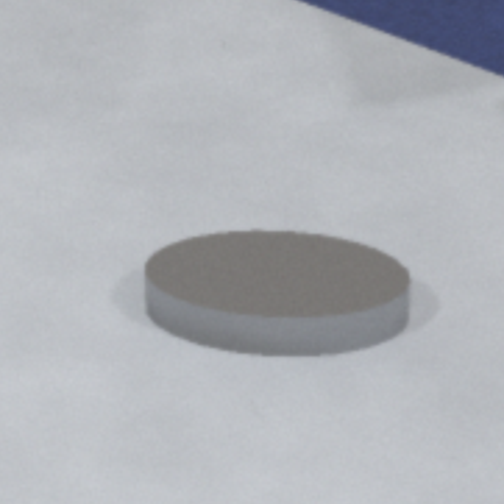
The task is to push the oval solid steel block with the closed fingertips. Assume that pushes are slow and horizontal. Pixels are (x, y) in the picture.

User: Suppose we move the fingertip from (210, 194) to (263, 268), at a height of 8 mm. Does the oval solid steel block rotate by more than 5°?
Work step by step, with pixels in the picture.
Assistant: In the picture, it goes mostly down.
The center of mass is at (277, 292).
The push's line passes through the center of mass.
Pushing down, through the center of mass, slides it with almost no turn.
Answer: No.
